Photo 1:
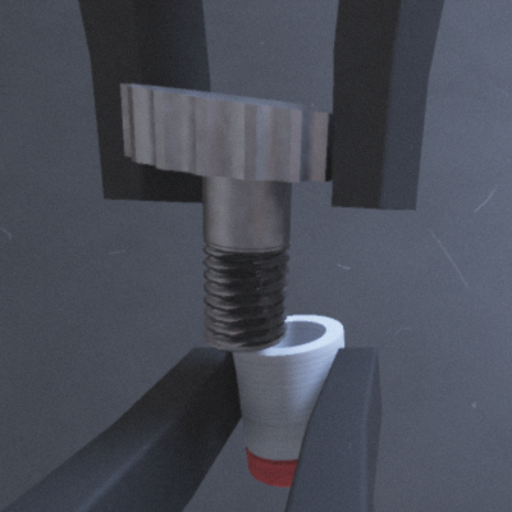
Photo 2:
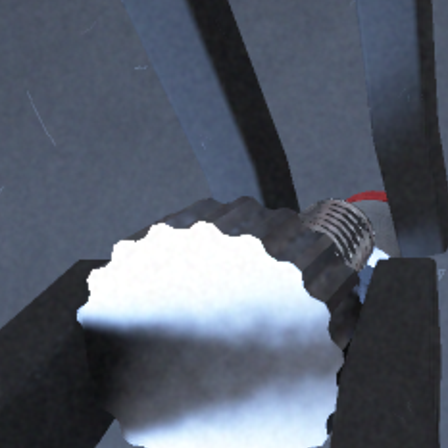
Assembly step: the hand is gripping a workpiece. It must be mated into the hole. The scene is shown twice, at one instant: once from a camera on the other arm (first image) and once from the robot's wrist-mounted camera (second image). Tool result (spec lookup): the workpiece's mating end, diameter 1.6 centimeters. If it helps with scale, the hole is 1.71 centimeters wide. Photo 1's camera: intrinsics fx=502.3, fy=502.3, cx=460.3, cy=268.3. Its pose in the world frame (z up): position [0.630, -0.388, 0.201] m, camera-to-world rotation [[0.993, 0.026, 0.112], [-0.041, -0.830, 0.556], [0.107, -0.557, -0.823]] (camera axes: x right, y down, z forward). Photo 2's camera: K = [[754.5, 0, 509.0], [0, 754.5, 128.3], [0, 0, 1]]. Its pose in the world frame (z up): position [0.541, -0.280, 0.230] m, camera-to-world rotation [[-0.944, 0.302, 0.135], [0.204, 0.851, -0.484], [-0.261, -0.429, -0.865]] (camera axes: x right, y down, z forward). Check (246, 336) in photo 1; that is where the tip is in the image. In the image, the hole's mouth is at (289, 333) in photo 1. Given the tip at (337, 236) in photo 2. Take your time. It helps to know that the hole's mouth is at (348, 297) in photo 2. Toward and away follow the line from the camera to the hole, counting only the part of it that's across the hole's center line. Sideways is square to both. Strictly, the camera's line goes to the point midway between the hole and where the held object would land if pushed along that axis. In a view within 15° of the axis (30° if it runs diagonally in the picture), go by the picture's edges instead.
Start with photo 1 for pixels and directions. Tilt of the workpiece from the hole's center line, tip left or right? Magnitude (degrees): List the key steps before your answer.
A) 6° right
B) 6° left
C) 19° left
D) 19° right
Tip at (246, 336)
30 mm back along its center line: (248, 192)
If it were straight, that would be at (229, 189)
The difference has a component of 18.9 px right
At about 5.72 px/mm, that's 18.9 / 5.72 = 3.3 mm
Its back end leans asin(3.3 / 30) = 6° that way, so its tip points left
Answer: B
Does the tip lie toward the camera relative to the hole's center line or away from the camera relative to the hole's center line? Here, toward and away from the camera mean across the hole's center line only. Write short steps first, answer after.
Photo 1: tip at (246, 336), hole at (289, 333)
Photo 2: tip at (337, 236), hole at (348, 297)
Let g be the gap along the axis, d the offset away from photo 1's camera, and s the offset to the right in photo 1
s ≈ -8.8 mm
In photo 1 it looks 0.6 mm out along the axis: 0.93 g + 0.36 d + 0.01 s = 0.6
In photo 2 it looks -7.1 mm across the axis (right is positive): 0.89 d - 0.47 s = -7.1
Solving: g = 5.6 mm, d = -12.6 mm
Answer: toward
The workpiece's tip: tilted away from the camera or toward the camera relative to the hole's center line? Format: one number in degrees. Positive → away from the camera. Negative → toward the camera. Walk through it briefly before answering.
If it were straight, the workpiece would be seen about 69° from end-on
It's seen about 64° from end-on
Its back end leans 69 - 64 = 5° toward the camera, so its tip points away from the camera
Answer: 5
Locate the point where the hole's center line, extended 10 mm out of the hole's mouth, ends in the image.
(285, 293)
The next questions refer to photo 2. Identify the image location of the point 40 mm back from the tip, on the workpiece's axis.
(232, 334)
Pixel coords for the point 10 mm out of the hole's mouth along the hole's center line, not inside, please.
(336, 320)
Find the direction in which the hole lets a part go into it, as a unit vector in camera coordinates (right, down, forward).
[0.01, -0.22, 0.97]
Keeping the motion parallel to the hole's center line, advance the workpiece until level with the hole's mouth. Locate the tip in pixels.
(343, 226)
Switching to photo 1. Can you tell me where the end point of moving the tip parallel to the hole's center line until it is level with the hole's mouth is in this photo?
(249, 360)
